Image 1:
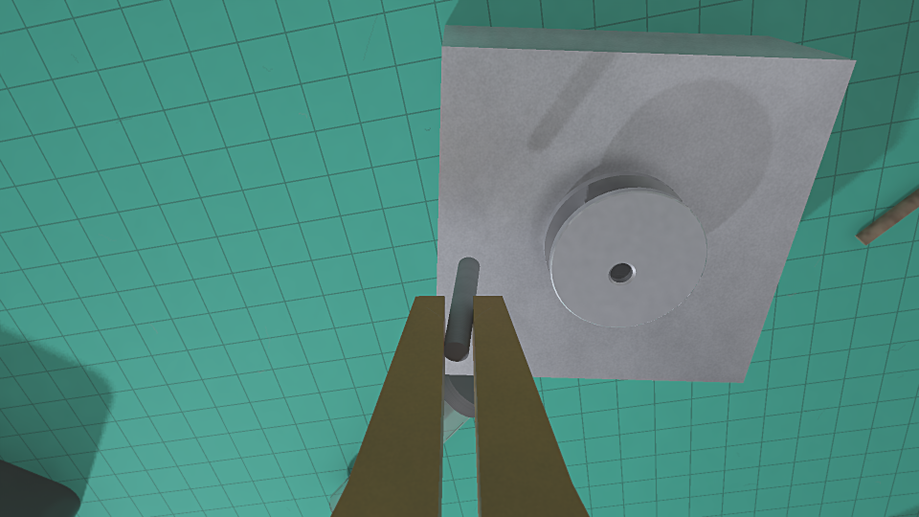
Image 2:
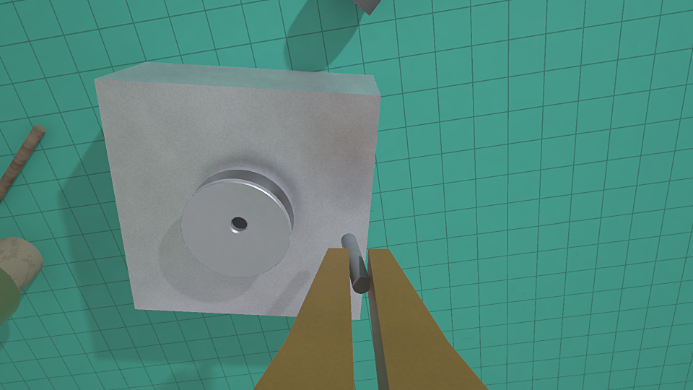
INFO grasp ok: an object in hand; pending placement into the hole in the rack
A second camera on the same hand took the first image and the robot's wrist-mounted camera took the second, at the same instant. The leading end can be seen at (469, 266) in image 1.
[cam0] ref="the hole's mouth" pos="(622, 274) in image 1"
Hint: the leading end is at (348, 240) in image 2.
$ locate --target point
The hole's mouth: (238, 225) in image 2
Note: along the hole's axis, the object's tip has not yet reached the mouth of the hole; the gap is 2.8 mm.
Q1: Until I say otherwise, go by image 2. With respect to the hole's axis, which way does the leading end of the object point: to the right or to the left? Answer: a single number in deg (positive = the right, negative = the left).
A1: -5
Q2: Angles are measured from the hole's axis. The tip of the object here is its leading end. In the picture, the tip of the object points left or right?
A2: left
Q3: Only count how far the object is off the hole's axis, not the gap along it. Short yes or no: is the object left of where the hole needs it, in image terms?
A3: No
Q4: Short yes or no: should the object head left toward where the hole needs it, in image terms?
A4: Yes
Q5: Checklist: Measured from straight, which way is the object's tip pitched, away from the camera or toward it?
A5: The tip is pitched 7° away from the camera.
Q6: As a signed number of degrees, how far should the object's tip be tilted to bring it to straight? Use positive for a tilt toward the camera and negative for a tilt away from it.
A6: +7°
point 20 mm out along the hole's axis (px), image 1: (642, 313)
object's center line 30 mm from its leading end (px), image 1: (457, 339)
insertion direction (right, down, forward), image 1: [0.01, -0.48, 0.88]
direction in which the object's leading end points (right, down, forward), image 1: [0.11, -0.56, 0.82]
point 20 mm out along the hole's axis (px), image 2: (226, 252)
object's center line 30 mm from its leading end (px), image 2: (359, 278)
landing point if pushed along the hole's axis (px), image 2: (348, 236)
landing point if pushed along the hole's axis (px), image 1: (468, 261)
